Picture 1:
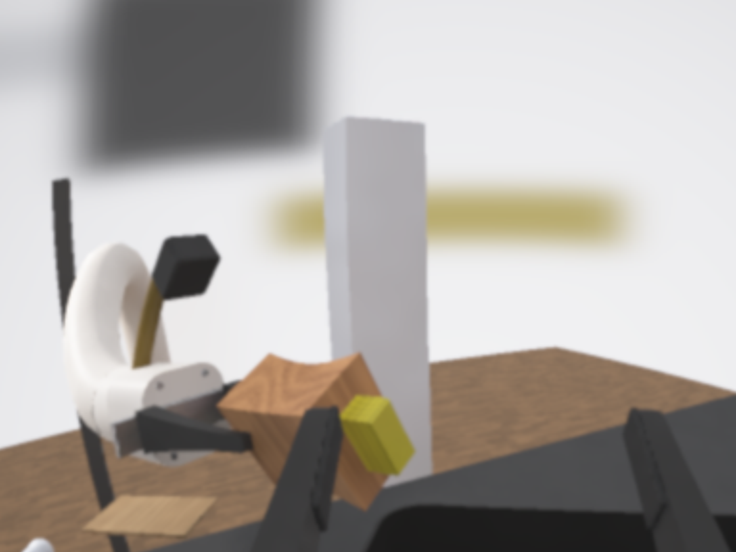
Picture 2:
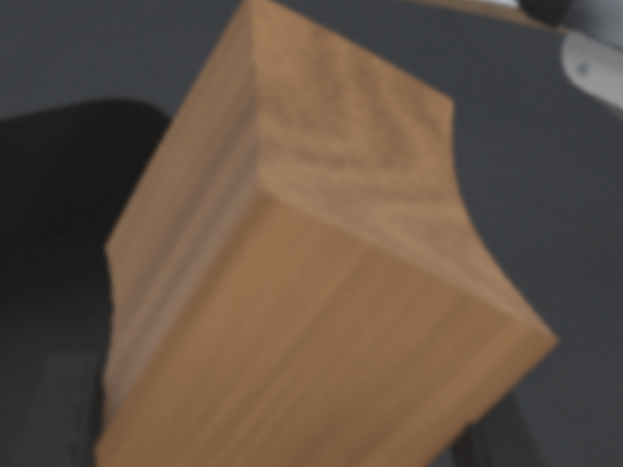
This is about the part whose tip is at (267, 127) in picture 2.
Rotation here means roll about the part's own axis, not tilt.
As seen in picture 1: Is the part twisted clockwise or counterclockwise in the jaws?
Counterclockwise

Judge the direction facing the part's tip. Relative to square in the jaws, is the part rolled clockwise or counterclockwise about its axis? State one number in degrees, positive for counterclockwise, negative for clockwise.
+27

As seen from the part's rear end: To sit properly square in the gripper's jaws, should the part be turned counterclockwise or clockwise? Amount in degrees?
27° counterclockwise
